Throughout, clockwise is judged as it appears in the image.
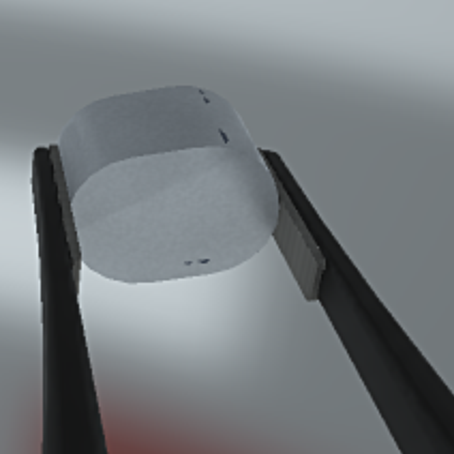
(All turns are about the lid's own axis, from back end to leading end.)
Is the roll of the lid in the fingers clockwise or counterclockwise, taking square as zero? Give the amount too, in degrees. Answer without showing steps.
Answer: 12.2° counterclockwise
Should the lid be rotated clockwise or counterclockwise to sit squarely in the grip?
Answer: Clockwise
